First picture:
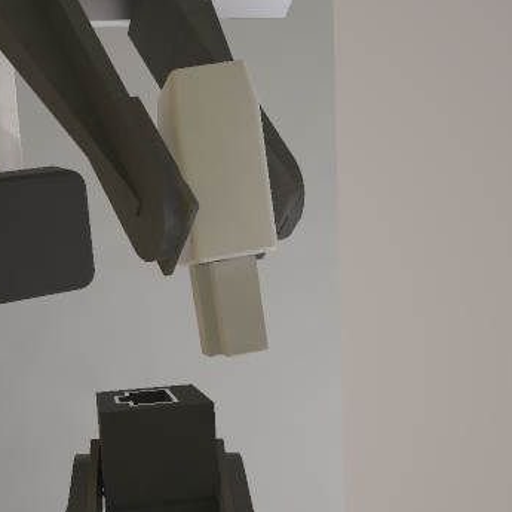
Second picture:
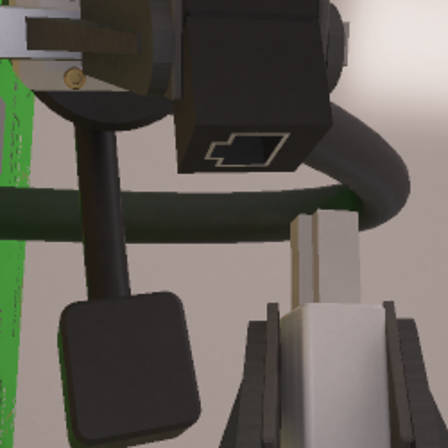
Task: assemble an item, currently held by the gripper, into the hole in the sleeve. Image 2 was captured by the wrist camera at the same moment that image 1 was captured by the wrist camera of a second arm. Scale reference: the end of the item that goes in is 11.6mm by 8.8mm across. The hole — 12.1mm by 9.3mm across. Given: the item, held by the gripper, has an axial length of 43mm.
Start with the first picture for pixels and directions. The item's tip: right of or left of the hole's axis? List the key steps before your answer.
Tip at (237, 350), hole at (150, 397)
Gap along the axis ≈ 8.4 mm
Pushed straight in, it lands at (240, 400)
Its miss has a component of 89.6 px right
Scale that way ≈ 5.74 px/mm
Offset = 89.6 / 5.74 = 15.6 mm
Answer: right
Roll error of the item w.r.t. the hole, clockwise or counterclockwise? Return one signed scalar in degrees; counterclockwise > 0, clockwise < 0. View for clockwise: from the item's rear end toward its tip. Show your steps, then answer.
Across its tip, its midline runs from (212, 355) to (263, 345)
Matched to the hole, that would run from (212, 354) to (263, 345)
So it's rolled about 1° counterclockwise
Answer: 1
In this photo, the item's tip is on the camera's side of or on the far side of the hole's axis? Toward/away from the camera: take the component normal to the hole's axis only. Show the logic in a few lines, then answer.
The first picture: tip at (237, 350), hole at (150, 397)
The second picture: tip at (326, 219), hole at (250, 150)
Let g be the gap along the axis, d the offset away from the first picture's camera, and s the offset to the right in the first picture
s ≈ 15.6 mm
In the first picture it looks 6.8 mm out along the axis: 0.98 g + 0.19 d - 0.01 s = 6.8
In the second picture it looks 12.4 mm out along the axis: 0.94 g - 0.31 d + 0.14 s = 12.4
Solving: g = 8.5 mm, d = -7.2 mm
Answer: camera's side
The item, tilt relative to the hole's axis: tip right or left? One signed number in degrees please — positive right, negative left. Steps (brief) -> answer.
Tip at (237, 350)
30 mm back along its center line: (210, 164)
If it were straight, that would be at (229, 162)
The difference has a component of 18.8 px left
At about 6.38 px/mm, that's 18.8 / 6.38 = 2.9 mm
Its rear end leans asin(2.9 / 30) = 6° that way, so its tip points right
Answer: 6
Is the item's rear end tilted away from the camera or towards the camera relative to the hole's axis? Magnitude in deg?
towards, 1 deg
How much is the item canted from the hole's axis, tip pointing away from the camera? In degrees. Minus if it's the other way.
1
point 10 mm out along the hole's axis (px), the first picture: (146, 342)
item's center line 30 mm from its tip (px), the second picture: (331, 410)
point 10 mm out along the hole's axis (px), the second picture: (257, 215)
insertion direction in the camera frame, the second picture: [-0.11, -0.96, 0.25]
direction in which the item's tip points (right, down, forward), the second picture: [-0.01, -0.96, 0.28]
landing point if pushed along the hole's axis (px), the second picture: (320, 170)
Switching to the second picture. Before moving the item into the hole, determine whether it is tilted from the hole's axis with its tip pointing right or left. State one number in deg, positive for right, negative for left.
5
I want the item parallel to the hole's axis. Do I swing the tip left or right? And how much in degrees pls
left, 5 deg
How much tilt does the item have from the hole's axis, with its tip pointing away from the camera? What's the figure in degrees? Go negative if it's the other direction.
2
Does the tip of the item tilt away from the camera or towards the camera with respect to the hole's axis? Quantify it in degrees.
away, 2 deg
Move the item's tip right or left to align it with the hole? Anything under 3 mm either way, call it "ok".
left
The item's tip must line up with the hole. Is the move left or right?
left
